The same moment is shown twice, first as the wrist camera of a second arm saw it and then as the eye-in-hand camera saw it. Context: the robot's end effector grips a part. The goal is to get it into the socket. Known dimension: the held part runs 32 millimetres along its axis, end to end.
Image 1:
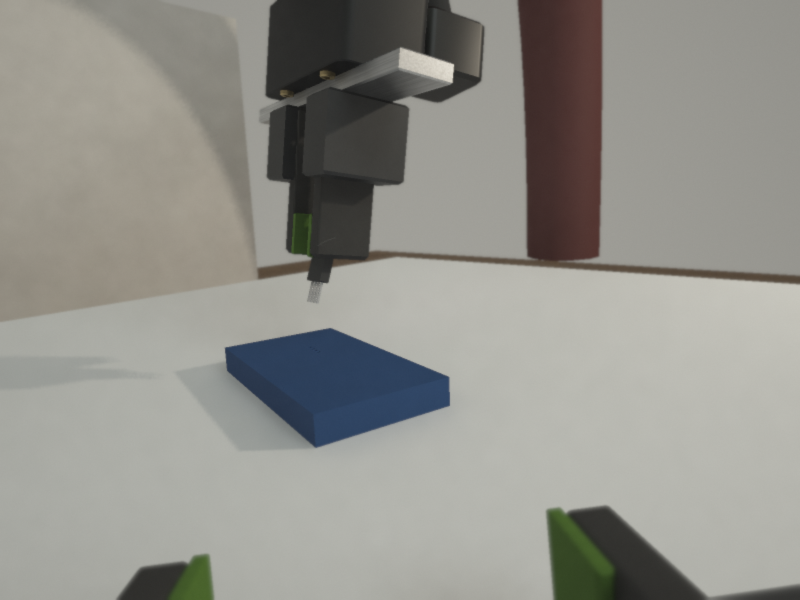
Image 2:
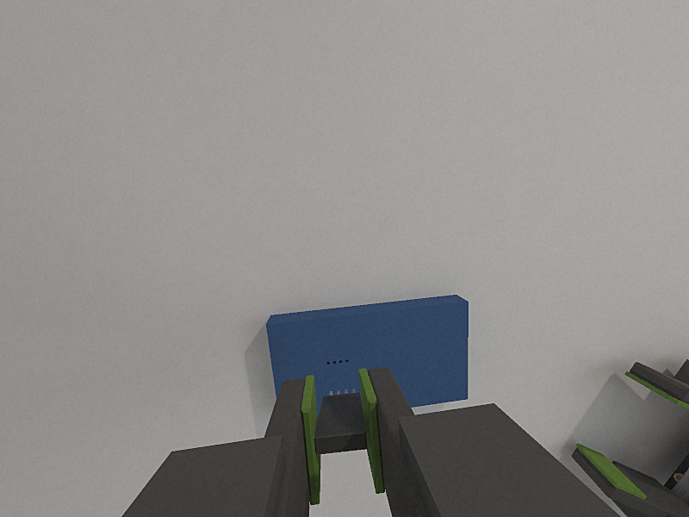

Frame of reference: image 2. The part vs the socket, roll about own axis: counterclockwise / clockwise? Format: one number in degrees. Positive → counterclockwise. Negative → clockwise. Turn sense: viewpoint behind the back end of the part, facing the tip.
0.0
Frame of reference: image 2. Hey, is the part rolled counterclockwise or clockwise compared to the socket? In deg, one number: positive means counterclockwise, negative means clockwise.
0.0
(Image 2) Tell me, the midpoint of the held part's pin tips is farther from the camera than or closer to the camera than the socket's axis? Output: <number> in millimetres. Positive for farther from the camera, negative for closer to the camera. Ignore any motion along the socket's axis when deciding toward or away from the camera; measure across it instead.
-0.4
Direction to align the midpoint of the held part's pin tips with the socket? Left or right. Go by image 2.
Left
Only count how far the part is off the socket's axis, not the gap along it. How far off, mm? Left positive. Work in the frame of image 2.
-0.6 mm
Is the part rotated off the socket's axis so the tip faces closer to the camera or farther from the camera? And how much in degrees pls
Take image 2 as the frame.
Farther, 19.5 degrees
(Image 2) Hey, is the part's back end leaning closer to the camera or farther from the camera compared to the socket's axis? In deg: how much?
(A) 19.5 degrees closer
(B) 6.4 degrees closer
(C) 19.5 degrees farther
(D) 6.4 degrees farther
A
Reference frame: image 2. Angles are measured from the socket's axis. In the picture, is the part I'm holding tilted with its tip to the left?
No
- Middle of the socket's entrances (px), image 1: (314, 349)
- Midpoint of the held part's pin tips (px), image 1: (312, 302)
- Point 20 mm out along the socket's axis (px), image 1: (310, 296)
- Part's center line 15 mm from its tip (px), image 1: (321, 262)
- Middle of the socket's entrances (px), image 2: (337, 362)
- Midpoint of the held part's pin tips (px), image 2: (342, 391)
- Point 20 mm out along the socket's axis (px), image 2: (341, 397)
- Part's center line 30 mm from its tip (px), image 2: (340, 439)
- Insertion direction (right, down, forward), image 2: [-0.10, -0.16, 0.98]
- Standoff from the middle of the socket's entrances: 17.7 mm
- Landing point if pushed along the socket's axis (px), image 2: (338, 361)
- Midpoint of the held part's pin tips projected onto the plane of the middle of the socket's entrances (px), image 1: (315, 349)
